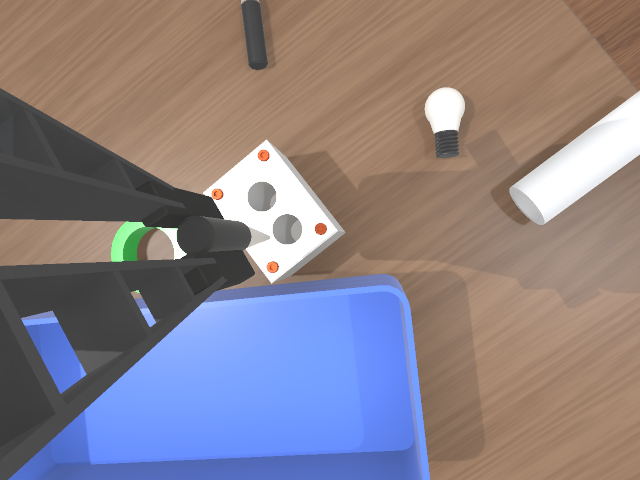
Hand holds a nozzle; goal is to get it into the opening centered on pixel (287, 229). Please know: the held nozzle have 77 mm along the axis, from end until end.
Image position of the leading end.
(268, 237)
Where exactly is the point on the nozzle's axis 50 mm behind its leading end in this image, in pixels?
(229, 236)
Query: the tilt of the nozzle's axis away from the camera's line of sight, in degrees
15°
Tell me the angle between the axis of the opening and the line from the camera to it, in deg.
12°
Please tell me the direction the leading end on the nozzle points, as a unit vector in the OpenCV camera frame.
[0.14, 0.00, 0.99]
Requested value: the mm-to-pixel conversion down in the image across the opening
2.2
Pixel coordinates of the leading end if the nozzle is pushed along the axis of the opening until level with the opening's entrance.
(272, 237)
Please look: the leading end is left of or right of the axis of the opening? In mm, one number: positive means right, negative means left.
-7.1
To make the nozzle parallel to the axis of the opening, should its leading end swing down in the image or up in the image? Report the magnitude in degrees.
0°
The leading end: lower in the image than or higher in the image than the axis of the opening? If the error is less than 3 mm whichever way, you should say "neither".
Lower
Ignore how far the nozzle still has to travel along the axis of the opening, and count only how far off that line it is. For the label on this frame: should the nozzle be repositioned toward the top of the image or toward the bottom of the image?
Top
